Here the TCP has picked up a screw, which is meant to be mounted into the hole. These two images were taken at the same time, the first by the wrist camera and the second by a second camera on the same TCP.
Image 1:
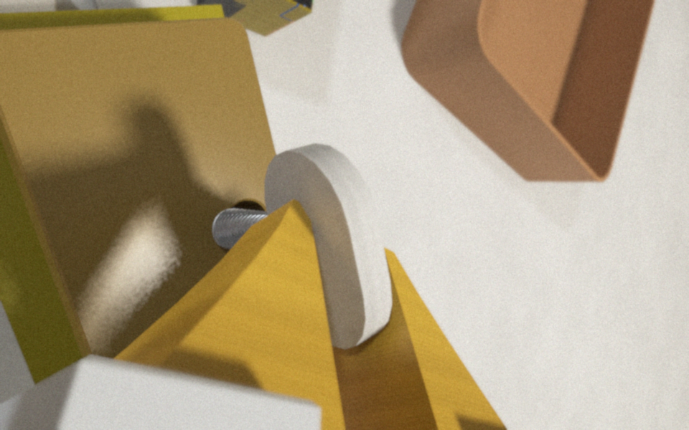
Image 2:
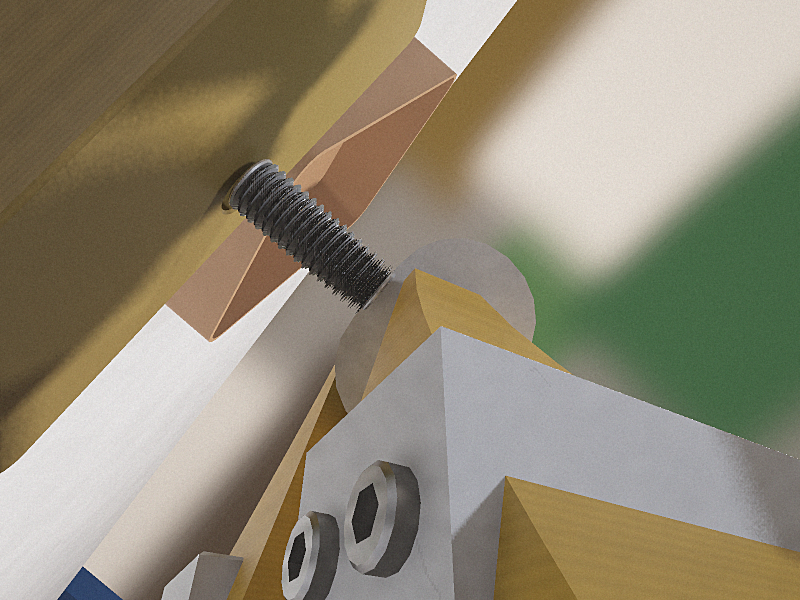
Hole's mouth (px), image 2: [246, 187]
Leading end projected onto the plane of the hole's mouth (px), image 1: [228, 227]
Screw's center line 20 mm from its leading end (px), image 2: [369, 285]
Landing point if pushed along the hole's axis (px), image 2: [242, 175]
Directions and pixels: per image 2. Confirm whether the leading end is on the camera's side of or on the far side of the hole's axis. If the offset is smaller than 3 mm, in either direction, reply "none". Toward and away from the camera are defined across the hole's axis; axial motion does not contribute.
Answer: Camera's side
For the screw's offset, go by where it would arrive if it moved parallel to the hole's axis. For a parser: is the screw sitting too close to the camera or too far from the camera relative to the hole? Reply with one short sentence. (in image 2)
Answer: It is too close to the camera.
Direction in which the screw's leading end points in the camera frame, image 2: [-0.76, -0.65, -0.03]
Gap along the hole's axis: 1.1 mm
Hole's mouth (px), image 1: [248, 222]
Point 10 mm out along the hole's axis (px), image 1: [273, 226]
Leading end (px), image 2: [249, 181]
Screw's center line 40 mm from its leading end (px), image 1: [367, 255]
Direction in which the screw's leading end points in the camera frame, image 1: [-0.61, -0.06, 0.79]
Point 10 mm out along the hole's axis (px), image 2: [303, 236]
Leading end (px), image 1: [230, 228]
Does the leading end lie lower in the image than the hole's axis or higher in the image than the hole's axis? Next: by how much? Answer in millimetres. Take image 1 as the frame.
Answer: Lower, 1.8 mm
